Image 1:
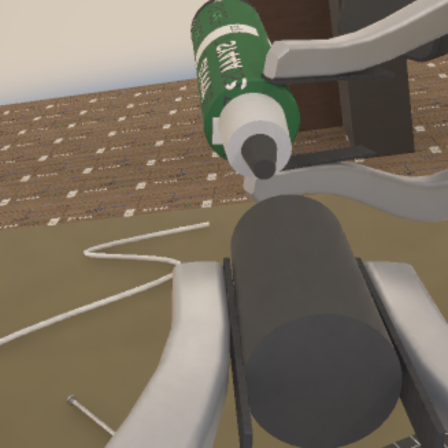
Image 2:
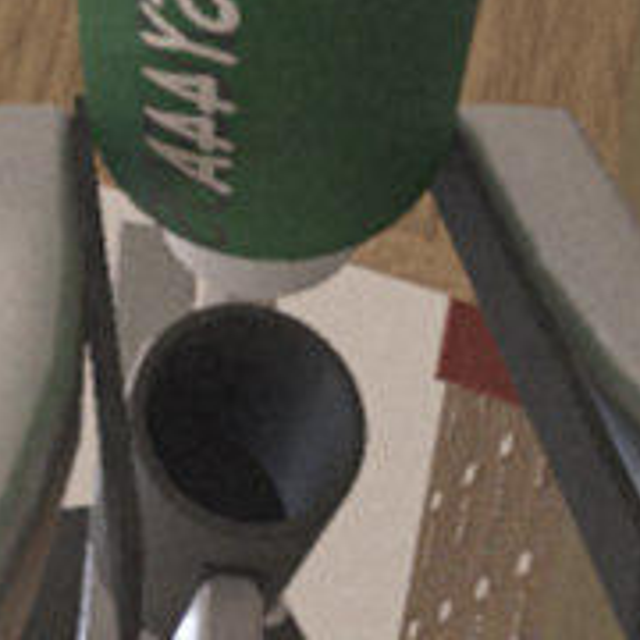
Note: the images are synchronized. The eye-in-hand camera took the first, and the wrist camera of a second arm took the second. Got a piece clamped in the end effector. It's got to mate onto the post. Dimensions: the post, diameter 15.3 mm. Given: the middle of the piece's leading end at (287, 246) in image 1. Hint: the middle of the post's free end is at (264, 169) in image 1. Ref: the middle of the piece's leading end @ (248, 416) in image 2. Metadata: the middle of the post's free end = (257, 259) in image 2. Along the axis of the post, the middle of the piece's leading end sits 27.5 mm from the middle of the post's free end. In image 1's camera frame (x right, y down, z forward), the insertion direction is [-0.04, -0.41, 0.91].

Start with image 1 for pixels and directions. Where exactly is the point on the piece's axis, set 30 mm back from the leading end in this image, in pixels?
(313, 350)
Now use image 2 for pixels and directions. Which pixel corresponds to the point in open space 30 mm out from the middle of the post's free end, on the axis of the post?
(247, 423)
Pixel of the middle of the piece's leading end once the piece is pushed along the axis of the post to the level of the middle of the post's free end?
(257, 265)
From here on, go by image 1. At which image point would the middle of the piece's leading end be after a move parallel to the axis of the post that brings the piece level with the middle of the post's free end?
(266, 169)
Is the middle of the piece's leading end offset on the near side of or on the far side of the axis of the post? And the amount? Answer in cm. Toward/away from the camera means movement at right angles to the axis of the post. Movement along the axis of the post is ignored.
0.0 cm
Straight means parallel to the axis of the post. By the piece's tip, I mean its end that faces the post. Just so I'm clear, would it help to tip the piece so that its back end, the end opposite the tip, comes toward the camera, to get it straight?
No
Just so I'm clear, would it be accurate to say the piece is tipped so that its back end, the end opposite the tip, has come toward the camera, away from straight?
Yes
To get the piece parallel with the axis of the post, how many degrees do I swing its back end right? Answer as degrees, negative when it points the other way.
1
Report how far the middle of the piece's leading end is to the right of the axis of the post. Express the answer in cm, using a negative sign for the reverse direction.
0.0
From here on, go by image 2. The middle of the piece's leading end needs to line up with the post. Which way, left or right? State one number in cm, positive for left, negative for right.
0.0
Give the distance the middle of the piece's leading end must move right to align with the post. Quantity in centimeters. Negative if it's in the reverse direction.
0.0
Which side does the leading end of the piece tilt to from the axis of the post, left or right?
right
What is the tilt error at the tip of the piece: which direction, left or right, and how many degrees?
Right, 7°
